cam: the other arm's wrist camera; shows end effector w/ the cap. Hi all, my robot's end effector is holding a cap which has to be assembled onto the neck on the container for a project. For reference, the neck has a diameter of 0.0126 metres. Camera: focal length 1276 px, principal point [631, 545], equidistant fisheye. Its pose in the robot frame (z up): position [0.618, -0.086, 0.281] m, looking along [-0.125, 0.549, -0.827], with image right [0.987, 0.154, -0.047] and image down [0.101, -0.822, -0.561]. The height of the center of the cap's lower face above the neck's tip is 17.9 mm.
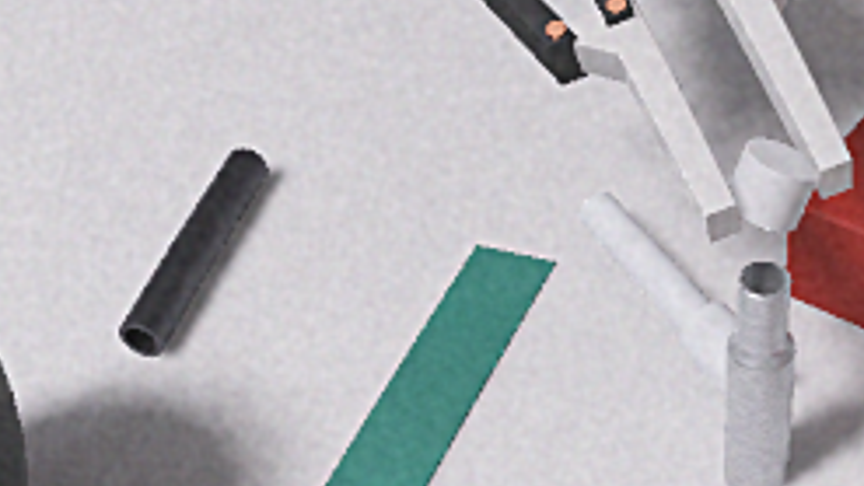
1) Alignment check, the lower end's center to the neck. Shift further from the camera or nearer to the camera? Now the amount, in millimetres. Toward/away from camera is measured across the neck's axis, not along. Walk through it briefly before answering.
Lower end at [760, 211], neck at [764, 279]
Gap along the axis ≈ 17.9 mm
Pushed straight on, it lands at [758, 269]
Its miss has a component of 9.8 px further from the camera
Scale that way ≈ 2.96 px/mm
Offset = 9.8 / 2.96 = 3.3 mm
So: 3.3 mm nearer

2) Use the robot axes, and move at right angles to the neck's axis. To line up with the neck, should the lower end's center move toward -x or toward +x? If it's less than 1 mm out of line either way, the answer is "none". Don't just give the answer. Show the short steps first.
Move to the right ≈ 1.5 mm, along [1.00, 0.06, 0.00]
Move further from the camera ≈ -3.3 mm, along [-0.06, 1.00, 0.00]
x: 1.5 × 1.0 + -3.3 × -0.06 = 1.7 mm
So: +x

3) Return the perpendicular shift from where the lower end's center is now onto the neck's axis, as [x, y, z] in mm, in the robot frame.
[1.7, -3.2, 0.0]

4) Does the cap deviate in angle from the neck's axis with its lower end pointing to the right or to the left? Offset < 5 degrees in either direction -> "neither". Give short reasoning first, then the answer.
Lower end at [760, 211]
10 mm back along its center line: [777, 173]
If it were straight, that would be at [761, 176]
The difference has a component of 15.7 px to the right
At about 4.59 px/mm, that's 15.7 / 4.59 = 3.4 mm
Its top leans asin(3.4 / 10) = 20° that way, so its lower end points to the left
So: Left

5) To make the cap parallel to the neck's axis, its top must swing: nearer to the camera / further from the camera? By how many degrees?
15 degrees nearer

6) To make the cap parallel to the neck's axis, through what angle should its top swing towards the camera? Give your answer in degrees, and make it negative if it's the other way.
15

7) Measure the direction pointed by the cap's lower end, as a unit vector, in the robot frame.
[-0.33, -0.27, -0.91]

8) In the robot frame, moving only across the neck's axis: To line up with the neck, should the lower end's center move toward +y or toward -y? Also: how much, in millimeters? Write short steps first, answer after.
Move to the right ≈ 1.5 mm, along [1.00, 0.06, 0.00]
Move further from the camera ≈ -3.3 mm, along [-0.06, 1.00, 0.00]
y: 1.5 × 0.06 + -3.3 × 1.0 = -3.2 mm
So: 3.2 mm -y

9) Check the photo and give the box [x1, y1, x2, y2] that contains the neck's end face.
[737, 260, 791, 298]

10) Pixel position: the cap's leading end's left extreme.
[723, 197]

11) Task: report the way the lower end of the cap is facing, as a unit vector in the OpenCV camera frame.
[-0.32, 0.69, 0.65]

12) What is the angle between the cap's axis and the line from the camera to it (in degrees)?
66

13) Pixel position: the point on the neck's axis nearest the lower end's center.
[766, 221]
